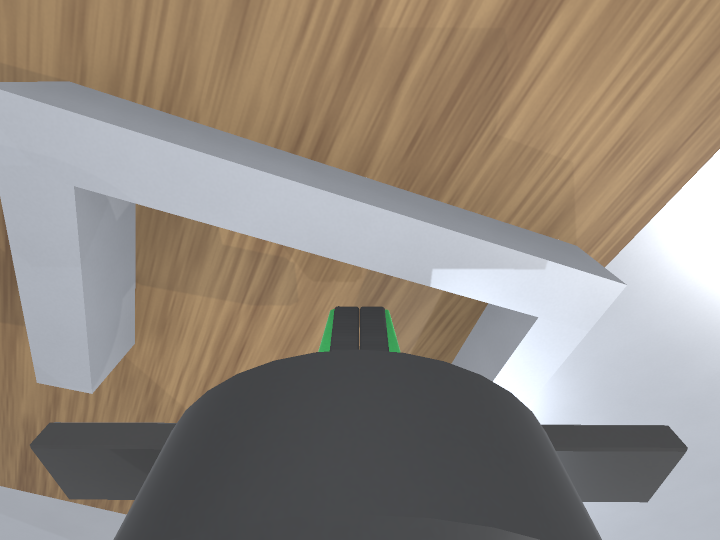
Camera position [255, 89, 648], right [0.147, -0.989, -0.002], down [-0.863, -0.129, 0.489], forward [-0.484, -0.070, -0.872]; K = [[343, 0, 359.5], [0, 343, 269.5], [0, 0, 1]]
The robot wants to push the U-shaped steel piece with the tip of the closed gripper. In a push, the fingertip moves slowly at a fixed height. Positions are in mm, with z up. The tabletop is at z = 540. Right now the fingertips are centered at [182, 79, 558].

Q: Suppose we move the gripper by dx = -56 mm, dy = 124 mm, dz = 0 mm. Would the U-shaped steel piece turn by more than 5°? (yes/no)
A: no

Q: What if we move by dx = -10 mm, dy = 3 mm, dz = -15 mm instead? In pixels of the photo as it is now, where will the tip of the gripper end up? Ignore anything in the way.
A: [348, 324]

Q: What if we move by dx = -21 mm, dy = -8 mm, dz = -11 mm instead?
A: [372, 355]

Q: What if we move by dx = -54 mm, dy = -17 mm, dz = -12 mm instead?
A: [380, 411]
